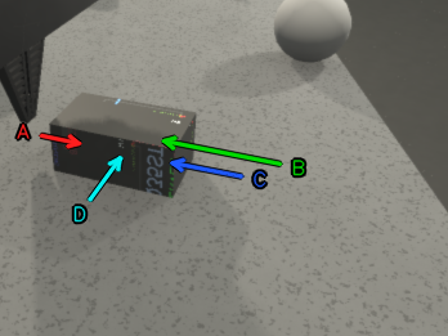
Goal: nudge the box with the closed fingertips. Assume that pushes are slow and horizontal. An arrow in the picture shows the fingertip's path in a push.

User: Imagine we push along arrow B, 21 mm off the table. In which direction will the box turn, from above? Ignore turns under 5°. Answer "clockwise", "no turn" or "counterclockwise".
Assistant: no turn
